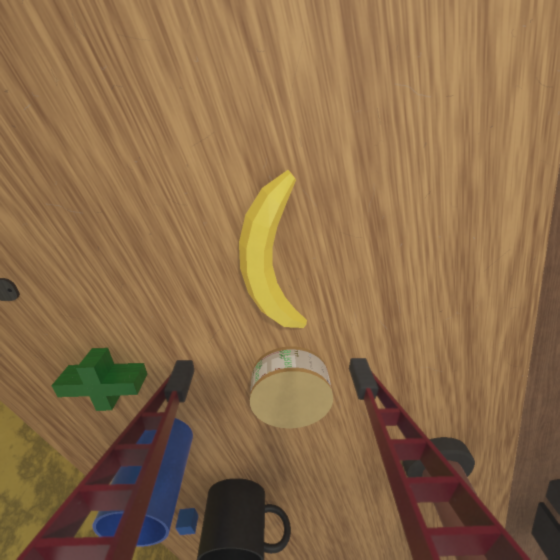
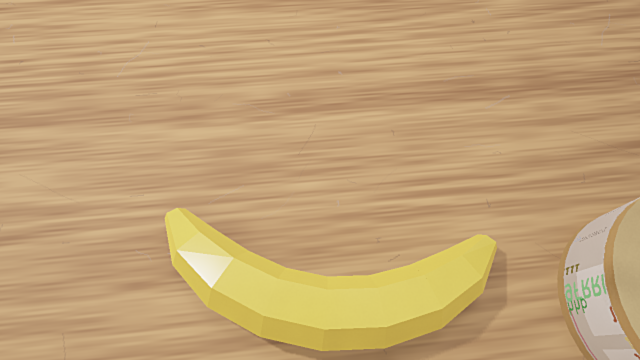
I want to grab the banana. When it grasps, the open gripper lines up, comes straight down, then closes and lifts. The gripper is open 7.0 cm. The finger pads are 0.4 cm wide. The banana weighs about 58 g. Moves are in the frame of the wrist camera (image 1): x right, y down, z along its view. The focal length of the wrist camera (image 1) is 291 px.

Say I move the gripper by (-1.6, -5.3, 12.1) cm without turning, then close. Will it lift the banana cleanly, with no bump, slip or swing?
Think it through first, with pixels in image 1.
Open fingertips: (216, 263) and (297, 263)
Their height above the table: 0.7 cm
Way in: clear.
The fingers overlap it by 1.7 cm from their tips.
Width at the pads: 2.8 cm
Once gripped, the pads press on it about 5° from head-on.
Weight: about 58 g
Center of mass: (266, 265), 0.6 cm horizontally from the middle of where it's gripped
The pads can hold that.
Answer: Yes.

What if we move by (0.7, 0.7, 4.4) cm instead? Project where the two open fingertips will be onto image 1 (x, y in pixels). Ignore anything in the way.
(227, 355) and (342, 353)

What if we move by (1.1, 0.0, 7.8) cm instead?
(242, 333) and (339, 332)

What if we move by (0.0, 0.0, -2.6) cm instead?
(172, 386) and (366, 383)

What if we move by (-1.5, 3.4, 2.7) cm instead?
(181, 413) and (310, 411)
